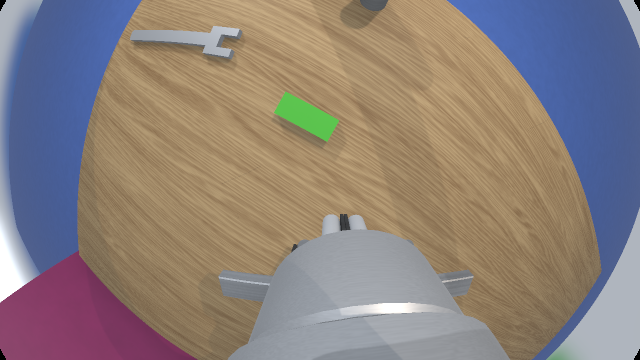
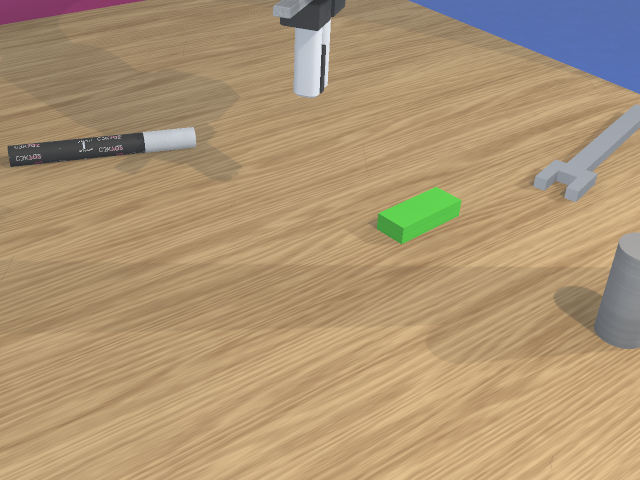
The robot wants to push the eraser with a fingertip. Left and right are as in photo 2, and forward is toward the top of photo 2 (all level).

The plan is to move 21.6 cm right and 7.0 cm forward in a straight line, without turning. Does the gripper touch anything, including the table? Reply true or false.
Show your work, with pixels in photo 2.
Path of the gripper's tip: [310, 90] to [615, 62]
Height above the table: 9.9 cm to 9.9 cm
Nothing is in the way.
Answer: false
